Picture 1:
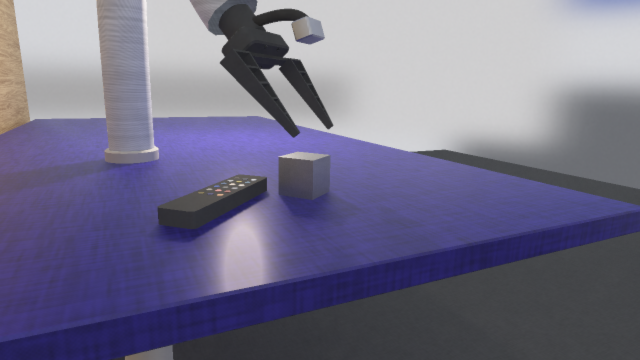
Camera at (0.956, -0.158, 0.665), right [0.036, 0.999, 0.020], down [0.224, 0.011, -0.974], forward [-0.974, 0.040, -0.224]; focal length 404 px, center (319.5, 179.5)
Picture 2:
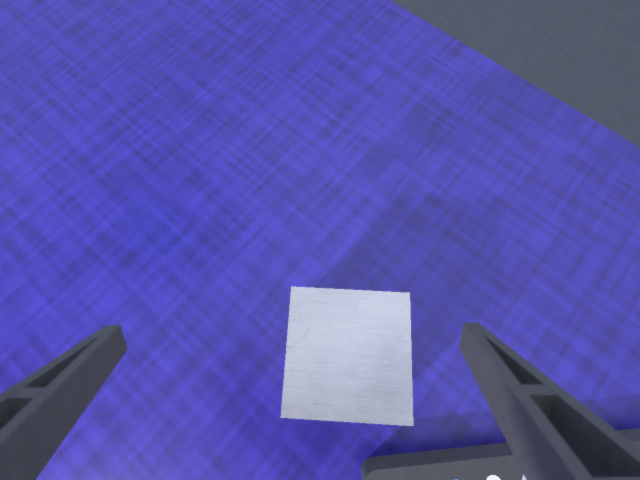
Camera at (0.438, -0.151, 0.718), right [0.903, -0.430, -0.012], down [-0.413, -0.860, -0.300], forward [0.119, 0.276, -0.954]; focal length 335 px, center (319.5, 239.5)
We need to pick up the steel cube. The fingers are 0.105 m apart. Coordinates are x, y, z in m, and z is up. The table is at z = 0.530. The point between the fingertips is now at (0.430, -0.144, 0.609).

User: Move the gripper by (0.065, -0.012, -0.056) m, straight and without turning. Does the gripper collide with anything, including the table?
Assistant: Yes

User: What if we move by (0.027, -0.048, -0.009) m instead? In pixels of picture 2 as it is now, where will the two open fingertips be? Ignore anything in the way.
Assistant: (268, 446) and (610, 444)

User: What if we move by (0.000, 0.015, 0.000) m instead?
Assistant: (111, 293) and (435, 291)

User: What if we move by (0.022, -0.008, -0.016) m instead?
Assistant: (214, 332) and (508, 330)

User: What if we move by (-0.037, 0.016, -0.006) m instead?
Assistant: (12, 342) and (329, 340)
